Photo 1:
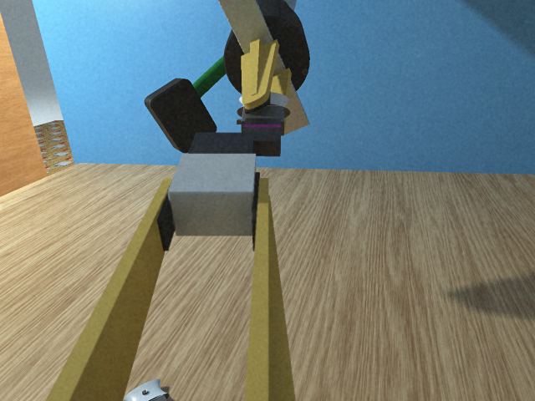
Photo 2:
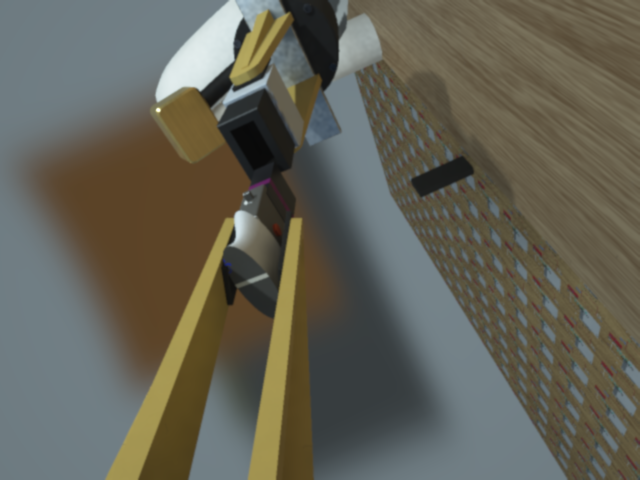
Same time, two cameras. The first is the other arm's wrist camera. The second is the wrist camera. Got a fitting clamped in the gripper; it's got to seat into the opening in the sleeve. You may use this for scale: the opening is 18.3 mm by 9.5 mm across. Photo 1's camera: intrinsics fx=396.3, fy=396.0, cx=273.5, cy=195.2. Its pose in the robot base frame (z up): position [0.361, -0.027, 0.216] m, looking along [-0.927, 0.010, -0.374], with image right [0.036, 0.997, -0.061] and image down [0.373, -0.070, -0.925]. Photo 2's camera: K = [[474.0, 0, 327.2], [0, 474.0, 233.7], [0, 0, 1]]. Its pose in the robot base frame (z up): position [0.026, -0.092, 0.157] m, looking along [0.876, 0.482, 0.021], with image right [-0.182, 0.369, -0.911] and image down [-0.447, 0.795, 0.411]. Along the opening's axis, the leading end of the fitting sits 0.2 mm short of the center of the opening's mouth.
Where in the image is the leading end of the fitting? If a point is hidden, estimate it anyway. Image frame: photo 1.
[261, 148]

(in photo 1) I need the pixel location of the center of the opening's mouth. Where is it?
[226, 148]

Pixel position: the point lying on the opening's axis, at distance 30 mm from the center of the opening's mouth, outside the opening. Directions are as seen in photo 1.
[232, 120]

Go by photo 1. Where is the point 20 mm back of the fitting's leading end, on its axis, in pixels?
[262, 128]

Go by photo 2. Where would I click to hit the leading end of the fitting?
[276, 183]

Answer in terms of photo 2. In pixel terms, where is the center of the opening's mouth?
[254, 148]

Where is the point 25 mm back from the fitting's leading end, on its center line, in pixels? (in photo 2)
[268, 220]

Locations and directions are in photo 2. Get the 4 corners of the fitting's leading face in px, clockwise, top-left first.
[256, 169], [274, 161], [295, 197], [277, 204]

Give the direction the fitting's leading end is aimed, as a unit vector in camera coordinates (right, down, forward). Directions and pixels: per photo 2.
[0.01, -0.57, 0.82]

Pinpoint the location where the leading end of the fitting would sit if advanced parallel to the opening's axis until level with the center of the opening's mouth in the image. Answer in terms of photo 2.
[276, 183]

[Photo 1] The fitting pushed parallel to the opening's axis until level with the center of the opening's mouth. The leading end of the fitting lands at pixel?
[261, 148]

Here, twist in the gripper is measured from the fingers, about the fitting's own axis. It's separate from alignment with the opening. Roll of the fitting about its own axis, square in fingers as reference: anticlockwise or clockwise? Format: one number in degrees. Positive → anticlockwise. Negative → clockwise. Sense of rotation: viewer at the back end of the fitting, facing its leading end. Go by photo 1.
25

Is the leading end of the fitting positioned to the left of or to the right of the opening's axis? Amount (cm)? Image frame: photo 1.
1.54 cm right

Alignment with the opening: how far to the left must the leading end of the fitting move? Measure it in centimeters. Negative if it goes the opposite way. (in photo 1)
1.54

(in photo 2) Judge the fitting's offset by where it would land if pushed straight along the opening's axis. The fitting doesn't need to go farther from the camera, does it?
No, it doesn't.

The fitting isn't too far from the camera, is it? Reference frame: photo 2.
Yes, it is.

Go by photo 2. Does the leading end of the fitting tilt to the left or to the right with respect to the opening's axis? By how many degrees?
0°
